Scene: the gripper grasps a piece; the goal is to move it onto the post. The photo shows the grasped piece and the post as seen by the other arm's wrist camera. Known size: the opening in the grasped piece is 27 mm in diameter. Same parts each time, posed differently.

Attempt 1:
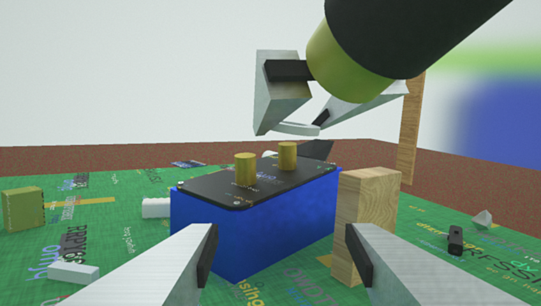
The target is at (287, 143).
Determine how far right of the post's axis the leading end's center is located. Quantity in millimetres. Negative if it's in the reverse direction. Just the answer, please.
3
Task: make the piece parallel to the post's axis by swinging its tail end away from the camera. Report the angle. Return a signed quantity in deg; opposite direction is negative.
-4
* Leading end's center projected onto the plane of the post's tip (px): (291, 145)
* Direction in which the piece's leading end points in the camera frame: [-0.14, 0.97, 0.18]

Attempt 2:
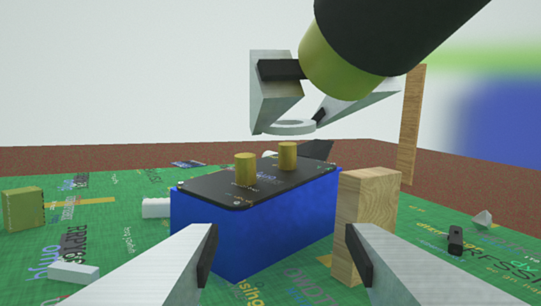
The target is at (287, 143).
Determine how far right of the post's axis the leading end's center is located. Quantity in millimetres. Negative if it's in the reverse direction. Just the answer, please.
1
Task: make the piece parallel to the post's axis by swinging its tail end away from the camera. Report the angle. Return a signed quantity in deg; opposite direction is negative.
1
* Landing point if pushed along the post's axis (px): (288, 144)
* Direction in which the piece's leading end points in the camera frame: [0.02, 0.97, 0.26]

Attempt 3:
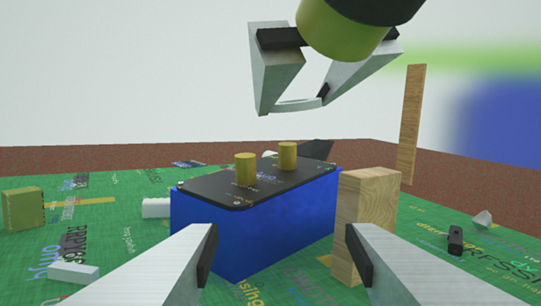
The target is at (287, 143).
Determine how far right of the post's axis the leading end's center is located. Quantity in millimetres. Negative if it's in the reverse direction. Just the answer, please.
6
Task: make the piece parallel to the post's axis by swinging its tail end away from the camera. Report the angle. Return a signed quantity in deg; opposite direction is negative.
-1
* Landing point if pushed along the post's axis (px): (294, 143)
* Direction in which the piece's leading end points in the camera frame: [0.11, 0.97, 0.21]

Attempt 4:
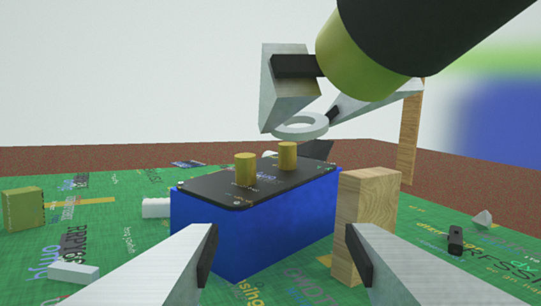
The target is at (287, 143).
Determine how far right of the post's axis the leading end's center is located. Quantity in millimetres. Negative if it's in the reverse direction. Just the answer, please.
10
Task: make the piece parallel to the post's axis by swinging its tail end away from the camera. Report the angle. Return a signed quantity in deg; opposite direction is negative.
12
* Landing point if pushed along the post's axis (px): (299, 148)
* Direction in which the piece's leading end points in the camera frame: [0.09, 0.89, 0.44]

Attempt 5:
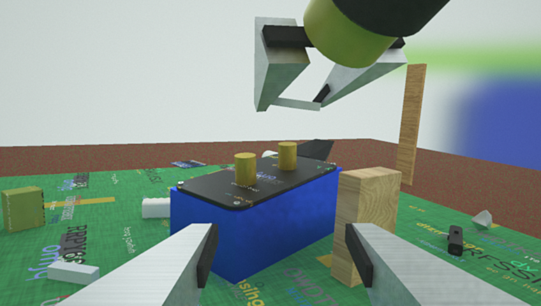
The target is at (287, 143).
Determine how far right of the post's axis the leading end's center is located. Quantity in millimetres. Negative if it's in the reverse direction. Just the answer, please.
4
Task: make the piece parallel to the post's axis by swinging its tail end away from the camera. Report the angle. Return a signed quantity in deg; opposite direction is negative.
-5
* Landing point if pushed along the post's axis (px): (292, 143)
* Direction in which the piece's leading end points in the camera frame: [-0.13, 0.98, 0.16]

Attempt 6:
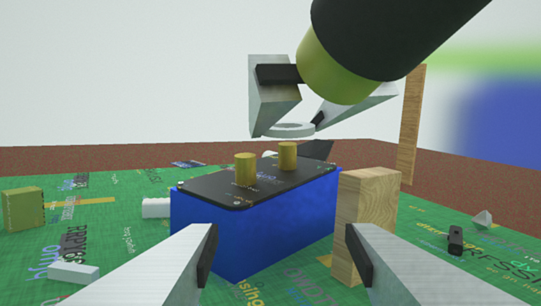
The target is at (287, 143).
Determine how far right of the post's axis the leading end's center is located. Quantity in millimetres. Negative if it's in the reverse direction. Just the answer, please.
0
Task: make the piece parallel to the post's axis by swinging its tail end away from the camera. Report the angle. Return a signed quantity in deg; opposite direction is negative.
0
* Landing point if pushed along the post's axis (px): (287, 143)
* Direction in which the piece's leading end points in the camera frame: [0.01, 0.97, 0.24]

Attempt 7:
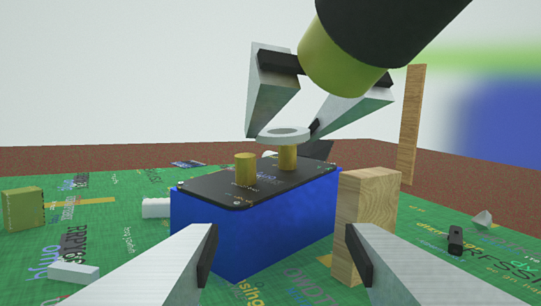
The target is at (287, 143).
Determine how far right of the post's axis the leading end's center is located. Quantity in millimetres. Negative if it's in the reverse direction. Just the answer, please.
-4
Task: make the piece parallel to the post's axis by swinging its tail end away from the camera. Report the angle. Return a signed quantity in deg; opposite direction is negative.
1
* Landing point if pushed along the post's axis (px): (282, 144)
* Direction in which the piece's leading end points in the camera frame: [0.05, 0.97, 0.26]

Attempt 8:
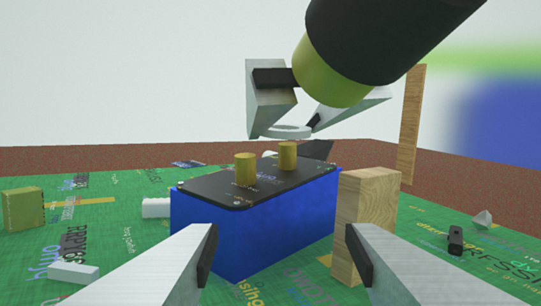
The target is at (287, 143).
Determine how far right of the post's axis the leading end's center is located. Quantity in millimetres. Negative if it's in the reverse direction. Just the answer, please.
-3
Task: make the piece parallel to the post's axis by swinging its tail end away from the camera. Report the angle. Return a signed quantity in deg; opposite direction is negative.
-1
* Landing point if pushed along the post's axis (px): (284, 142)
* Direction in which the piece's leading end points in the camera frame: [-0.04, 0.97, 0.22]
